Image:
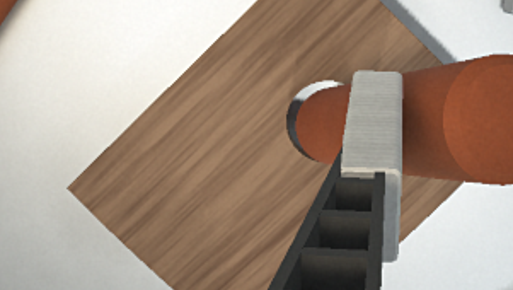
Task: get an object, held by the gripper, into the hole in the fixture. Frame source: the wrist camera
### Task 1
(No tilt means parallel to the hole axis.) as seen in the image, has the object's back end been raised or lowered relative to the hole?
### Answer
it's been raised.
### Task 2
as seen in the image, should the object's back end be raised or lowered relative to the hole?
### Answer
it should be lowered.
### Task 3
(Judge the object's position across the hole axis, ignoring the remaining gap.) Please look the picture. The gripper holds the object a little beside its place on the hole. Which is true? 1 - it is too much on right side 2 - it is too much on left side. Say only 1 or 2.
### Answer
1
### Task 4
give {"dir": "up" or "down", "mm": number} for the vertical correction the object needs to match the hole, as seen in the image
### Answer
{"dir": "down", "mm": 1}
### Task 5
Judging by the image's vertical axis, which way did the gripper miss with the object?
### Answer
Up
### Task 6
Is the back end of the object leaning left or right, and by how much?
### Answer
Right, 15°
